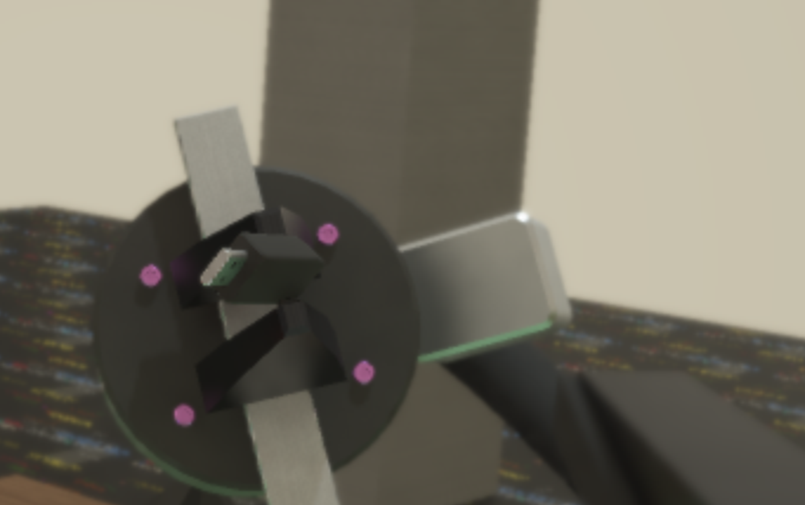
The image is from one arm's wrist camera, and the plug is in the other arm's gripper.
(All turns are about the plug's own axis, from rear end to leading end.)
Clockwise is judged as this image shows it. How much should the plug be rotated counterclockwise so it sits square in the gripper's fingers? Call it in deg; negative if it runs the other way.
-31
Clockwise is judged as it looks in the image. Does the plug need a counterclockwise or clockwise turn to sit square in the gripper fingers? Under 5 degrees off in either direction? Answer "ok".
Clockwise
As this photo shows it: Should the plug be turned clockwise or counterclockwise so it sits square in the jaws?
Clockwise
